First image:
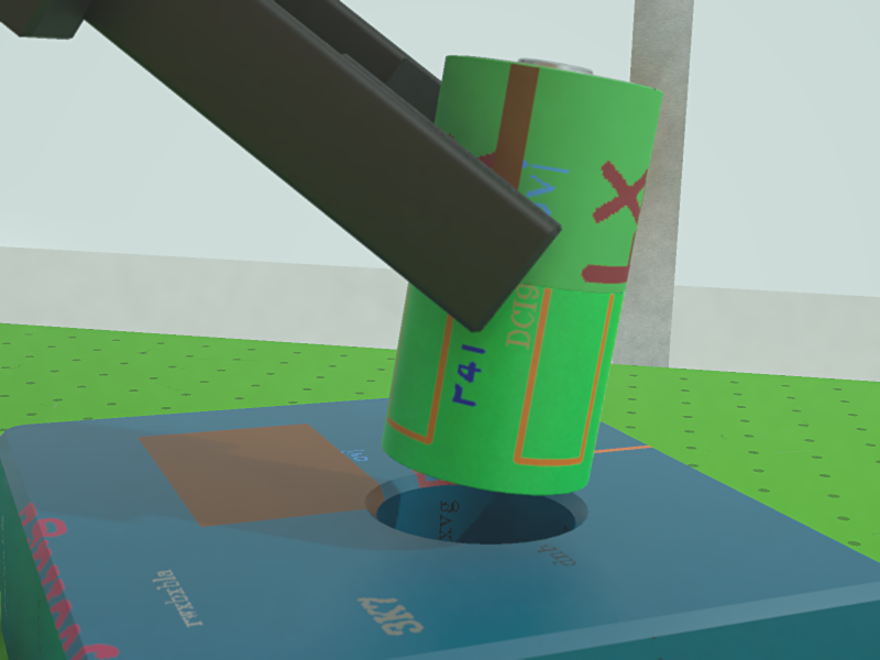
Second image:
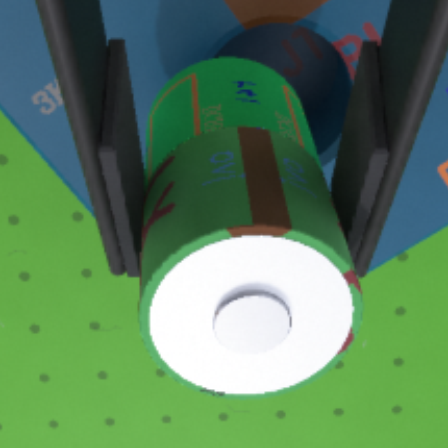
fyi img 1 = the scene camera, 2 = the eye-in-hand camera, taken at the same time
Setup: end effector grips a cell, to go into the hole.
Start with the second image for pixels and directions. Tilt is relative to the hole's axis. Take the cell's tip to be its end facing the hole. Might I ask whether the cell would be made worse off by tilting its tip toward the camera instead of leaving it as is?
Yes

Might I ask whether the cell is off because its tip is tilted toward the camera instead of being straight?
Yes

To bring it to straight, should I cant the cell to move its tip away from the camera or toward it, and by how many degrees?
Tip away from the camera, 7°

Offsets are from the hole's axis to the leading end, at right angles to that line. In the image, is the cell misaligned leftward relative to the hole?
Yes

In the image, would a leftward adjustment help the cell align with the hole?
No

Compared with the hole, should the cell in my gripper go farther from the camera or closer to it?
It should go closer to the camera.

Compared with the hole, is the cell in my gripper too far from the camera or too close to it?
It's too far from the camera.

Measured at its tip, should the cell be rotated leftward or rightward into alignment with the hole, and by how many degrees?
Rightward, 3°
